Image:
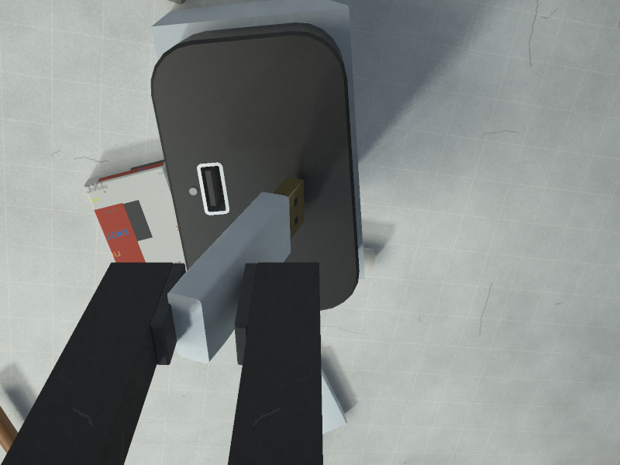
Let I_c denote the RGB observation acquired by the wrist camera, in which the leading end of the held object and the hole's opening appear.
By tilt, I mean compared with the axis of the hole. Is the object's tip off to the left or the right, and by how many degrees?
The right, 18°
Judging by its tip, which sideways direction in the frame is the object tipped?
Right
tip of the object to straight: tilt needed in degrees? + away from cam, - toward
+13°
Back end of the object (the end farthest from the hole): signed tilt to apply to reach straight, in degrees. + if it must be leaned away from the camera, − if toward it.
-13°
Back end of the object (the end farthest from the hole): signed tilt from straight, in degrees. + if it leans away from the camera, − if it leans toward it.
13°
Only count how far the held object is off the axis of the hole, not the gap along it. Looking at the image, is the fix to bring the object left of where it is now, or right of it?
The fix is to bring it left.
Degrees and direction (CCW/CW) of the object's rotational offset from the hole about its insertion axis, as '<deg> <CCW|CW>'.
6 CW
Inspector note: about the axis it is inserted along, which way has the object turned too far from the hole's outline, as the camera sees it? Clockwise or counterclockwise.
clockwise
